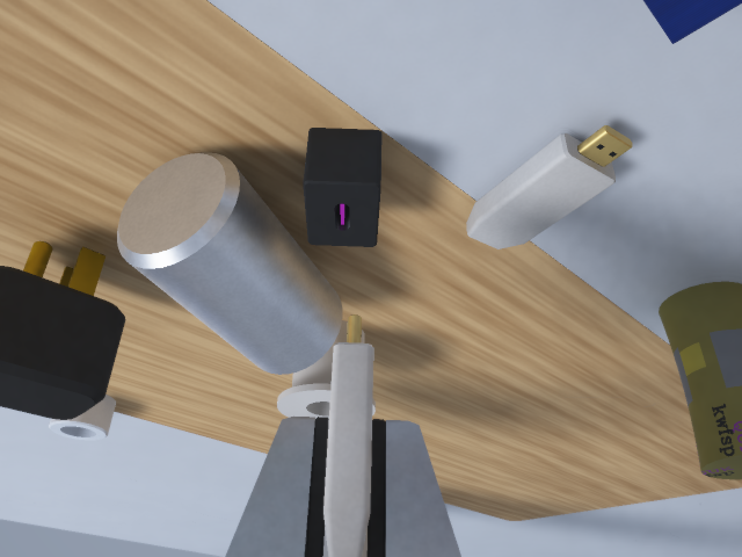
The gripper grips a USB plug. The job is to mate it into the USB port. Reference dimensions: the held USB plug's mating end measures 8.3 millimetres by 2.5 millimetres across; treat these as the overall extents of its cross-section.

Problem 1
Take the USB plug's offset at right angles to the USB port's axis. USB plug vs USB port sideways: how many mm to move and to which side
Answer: 3.4 mm, left
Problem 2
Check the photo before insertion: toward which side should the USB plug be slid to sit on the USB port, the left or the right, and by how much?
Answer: The left, 3.4 mm
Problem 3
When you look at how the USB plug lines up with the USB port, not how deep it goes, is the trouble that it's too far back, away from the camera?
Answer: No
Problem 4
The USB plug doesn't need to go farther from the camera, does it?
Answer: Yes, it does.
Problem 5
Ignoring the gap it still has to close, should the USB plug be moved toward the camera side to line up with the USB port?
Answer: No
